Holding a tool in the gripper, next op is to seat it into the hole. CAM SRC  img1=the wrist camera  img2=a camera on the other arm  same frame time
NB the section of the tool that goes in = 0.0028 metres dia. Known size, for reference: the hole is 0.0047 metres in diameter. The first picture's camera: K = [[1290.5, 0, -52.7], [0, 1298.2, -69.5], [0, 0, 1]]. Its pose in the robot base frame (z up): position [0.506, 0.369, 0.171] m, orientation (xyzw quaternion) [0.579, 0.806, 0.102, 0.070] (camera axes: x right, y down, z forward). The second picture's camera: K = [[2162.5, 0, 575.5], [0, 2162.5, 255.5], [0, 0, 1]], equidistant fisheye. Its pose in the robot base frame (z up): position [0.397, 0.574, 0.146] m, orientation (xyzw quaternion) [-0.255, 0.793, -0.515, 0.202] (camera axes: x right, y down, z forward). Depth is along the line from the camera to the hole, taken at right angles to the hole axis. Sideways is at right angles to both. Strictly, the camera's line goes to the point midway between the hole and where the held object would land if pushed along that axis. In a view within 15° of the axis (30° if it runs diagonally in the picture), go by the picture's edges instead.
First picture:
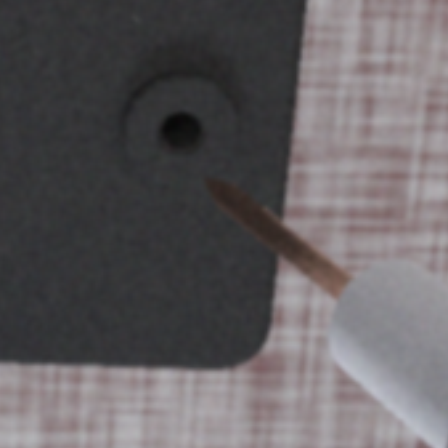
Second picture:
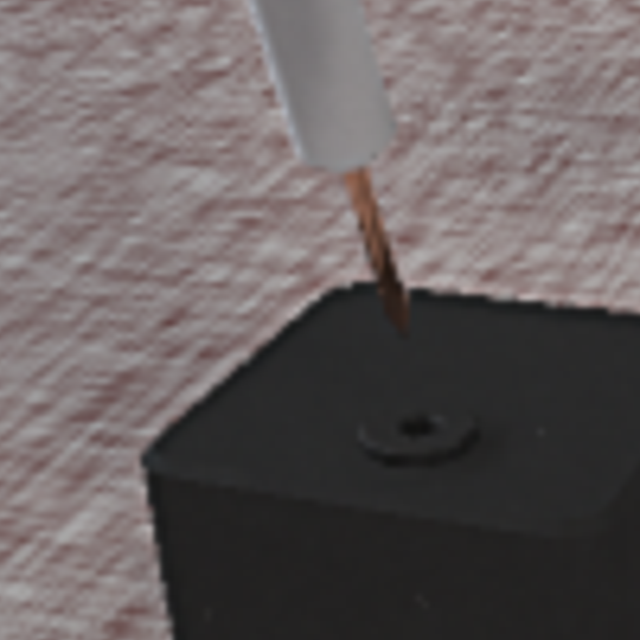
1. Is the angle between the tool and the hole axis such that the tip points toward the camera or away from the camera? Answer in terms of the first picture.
toward
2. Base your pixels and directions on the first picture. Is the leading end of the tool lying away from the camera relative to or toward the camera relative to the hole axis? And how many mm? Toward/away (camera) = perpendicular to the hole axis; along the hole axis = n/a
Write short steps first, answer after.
The first picture: tip at [204, 178], hole at [181, 132]
The second picture: tip at [405, 336], hole at [418, 425]
Let g be the gap along the axis, d the offset away from the first picture's camera, and s the offset to the right in the first picture
s ≈ 0.2 mm
In the first picture it looks 5.3 mm out along the axis: 0.43 g + 0.9 d = 5.3
In the second picture it looks 10.1 mm out along the axis: 0.89 g - 0.45 s = 10.1
Solving: g = 11.4 mm, d = 0.4 mm
Answer: away, 0.4 mm
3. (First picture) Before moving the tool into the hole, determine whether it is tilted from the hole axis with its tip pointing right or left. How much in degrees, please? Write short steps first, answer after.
Tip at [204, 178]
30 mm back along its center line: [387, 322]
If it were straight, that would be at [275, 333]
The difference has a component of 108.4 px right
At about 11.95 px/mm, that's 108.4 / 11.95 = 9.1 mm
Its tail end leans asin(9.1 / 30) = 18° that way, so its tip points left
Answer: left, 18 degrees
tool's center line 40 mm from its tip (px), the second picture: [320, 55]
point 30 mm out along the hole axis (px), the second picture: [394, 182]
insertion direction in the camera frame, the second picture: [0.06, 0.92, 0.39]
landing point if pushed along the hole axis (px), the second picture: [414, 426]
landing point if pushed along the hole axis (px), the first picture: [185, 135]
